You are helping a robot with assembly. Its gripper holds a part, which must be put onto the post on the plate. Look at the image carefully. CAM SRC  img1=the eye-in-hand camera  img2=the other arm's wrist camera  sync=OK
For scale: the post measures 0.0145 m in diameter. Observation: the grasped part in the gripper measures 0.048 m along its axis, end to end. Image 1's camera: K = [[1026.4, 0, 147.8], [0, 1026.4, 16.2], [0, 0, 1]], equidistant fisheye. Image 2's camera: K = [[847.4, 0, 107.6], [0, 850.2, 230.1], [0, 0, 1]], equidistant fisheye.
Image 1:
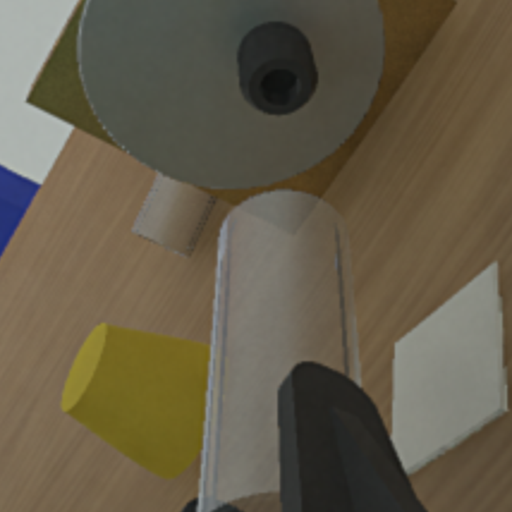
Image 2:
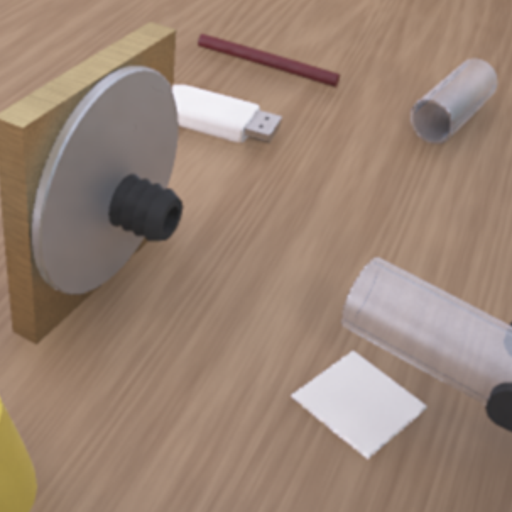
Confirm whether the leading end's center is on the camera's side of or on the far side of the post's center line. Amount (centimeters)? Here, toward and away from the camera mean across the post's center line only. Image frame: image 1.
Camera's side, 0.15 cm
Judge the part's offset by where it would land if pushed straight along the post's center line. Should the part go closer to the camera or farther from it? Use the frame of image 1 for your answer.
Farther
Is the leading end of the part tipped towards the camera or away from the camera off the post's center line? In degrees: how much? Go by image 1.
Towards, 5°
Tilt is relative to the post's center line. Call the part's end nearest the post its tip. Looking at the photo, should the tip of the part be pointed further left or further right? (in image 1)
It should be pointed further left.
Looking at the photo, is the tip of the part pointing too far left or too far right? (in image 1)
It's pointing too far right.
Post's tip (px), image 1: x=280, y=87
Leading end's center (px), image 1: x=283, y=240
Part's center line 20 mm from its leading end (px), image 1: x=284, y=346
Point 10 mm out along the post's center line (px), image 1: x=284, y=112
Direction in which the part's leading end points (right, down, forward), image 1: [0.10, -0.45, 0.89]
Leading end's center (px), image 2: x=360, y=291
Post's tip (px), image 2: x=171, y=219
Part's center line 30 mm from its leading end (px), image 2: x=476, y=353
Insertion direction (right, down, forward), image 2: [-0.81, -0.36, 0.45]
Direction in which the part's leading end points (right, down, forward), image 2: [-0.74, -0.42, 0.53]
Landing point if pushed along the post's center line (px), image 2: x=170, y=210
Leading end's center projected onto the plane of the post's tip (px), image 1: x=262, y=82
